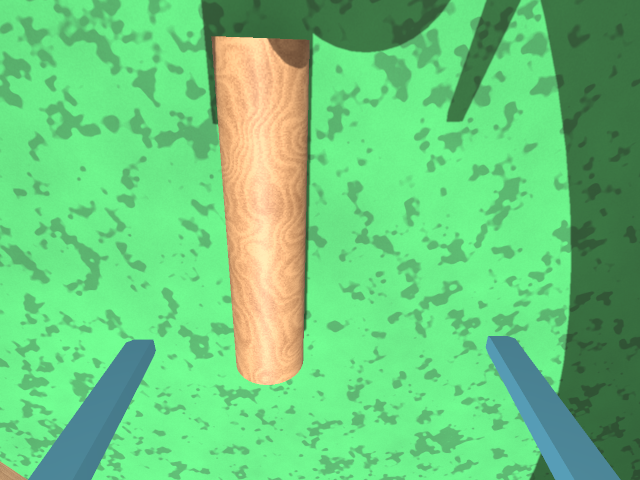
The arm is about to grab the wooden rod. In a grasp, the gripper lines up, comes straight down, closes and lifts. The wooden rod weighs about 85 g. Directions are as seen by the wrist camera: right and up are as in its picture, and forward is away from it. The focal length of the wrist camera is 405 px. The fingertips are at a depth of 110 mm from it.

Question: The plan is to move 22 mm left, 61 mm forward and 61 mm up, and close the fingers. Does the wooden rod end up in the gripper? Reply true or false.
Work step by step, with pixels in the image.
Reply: Open fingertips: [161, 162] and [375, 160]
Their height above the table: 12 mm
Way in: clear.
The fingers overlap it by 23 mm from their tips.
Width at the pads: 34 mm
Once gripped, the pads press on it head-on.
Weight: about 85 g
Center of mass: [266, 228], 29 mm horizontally from the middle of where it's gripped
The pads can hold that.
Answer: true
